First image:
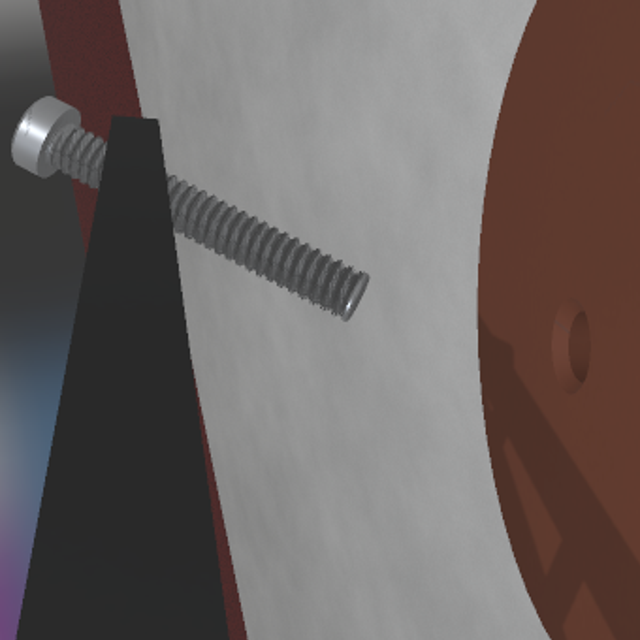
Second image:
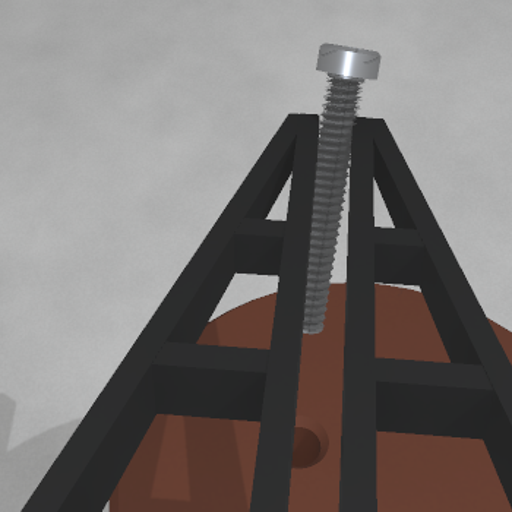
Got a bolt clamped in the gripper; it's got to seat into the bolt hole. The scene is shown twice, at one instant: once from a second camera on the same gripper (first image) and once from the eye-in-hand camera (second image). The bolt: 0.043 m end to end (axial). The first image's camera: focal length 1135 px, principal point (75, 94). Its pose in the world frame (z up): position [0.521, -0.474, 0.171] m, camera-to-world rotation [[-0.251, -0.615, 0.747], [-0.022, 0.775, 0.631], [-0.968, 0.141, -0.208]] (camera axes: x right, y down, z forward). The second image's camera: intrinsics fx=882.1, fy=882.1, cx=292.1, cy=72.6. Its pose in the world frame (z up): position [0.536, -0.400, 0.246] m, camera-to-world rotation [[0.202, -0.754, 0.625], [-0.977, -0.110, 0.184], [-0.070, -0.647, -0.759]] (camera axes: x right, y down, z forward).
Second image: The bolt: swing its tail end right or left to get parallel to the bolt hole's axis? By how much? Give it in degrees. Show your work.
Tip at (303, 327)
30 mm back along its center line: (336, 133)
If it were straight, that would be at (310, 169)
The difference has a component of 26.1 px right
At about 7.03 px/mm, that's 26.1 / 7.03 = 3.7 mm
Its tail end leans asin(3.7 / 30) = 7° that way, so its tip points left
Final answer: left, 7 degrees

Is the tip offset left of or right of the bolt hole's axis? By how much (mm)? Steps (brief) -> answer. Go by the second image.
Tip at (303, 327), bolt hole at (298, 441)
Gap along the axis ≈ 21.2 mm
Pushed straight in, it lands at (300, 418)
Its miss has a component of 0.7 px right
Scale that way ≈ 6.16 px/mm
Offset = 0.7 / 6.16 = 0.1 mm
Final answer: right, 0.1 mm

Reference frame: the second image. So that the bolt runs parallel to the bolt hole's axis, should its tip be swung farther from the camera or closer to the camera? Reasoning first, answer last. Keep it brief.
If it were straight, the bolt would be seen about 43° from end-on
It's seen about 71° from end-on
Its tail end leans 71 - 43 = 28° farther from the camera, so its tip points closer to the camera
Final answer: farther

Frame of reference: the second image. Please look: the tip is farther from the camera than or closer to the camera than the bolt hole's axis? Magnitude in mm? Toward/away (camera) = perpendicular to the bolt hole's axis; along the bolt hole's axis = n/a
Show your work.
The second image: tip at (303, 327), bolt hole at (298, 441)
The first image: tip at (358, 299), bolt hole at (570, 345)
Let g be the gap along the axis, d the offset away from the second image's camera, and s the offset to the right in the second image
s ≈ 0.1 mm
In the second image it looks 16.0 mm out along the axis: 0.59 g + 0.81 d = 16.0
In the first image it looks 20.9 mm out along the axis: 0.93 g + 0.29 d - 0.24 s = 20.9
Solving: g = 21.1 mm, d = 4.4 mm
Final answer: farther, 4.4 mm
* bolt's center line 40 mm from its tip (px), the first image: (52, 139)
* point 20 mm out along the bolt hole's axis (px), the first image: (375, 327)
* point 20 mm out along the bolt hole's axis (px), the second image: (302, 354)
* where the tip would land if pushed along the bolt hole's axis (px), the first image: (558, 317)

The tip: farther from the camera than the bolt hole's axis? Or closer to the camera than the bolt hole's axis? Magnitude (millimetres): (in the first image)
farther, 3.3 mm

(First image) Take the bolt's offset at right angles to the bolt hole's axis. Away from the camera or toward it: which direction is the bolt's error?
Away from the camera.
